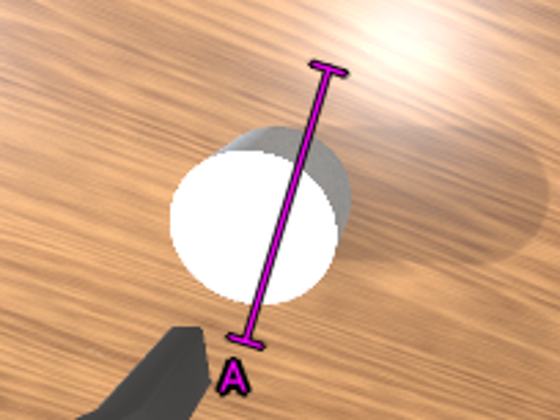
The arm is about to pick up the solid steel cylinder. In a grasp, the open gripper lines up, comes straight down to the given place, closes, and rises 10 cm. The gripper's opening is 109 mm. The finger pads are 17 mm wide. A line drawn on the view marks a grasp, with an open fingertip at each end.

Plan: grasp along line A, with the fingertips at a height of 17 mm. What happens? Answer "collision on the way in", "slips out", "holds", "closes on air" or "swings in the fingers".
holds
